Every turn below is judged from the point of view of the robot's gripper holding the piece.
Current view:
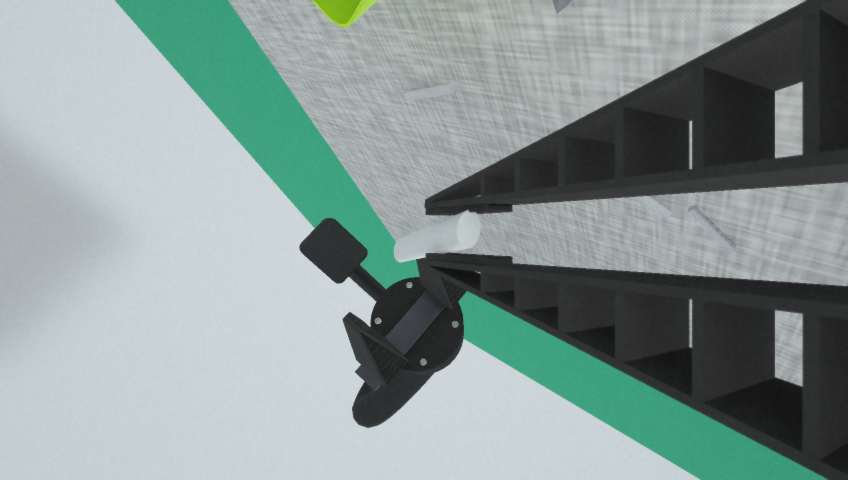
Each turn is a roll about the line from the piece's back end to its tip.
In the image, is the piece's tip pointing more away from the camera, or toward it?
away

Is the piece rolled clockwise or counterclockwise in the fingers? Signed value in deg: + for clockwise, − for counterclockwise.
11

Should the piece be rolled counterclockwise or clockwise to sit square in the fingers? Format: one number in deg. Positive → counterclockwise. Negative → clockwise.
11
